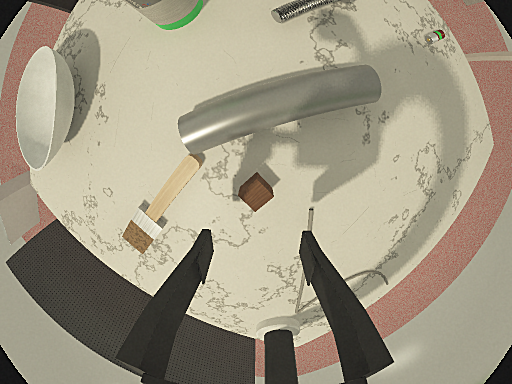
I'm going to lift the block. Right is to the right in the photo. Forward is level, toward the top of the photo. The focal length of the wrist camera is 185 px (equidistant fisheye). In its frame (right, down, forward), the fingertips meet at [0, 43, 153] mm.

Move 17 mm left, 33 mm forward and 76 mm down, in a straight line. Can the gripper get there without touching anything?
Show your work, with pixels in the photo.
Path of the gripper's tip: [256, 242] to [242, 177]
Height above the table: 57 mm to -20 mm
After 64 mm, a finger hits the table at [281, 180].
Answer: No

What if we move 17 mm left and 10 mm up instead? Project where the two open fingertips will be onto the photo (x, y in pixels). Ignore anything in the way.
[190, 246] and [282, 249]

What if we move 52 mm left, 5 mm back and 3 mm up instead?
[160, 242] and [239, 248]

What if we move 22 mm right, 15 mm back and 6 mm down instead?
[239, 250] and [319, 249]

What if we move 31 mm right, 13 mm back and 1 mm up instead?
[248, 254] and [330, 251]

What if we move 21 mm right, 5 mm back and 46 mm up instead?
[230, 287] and [338, 283]

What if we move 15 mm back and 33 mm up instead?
[207, 280] and [305, 281]

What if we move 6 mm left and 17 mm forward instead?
[203, 224] and [296, 226]
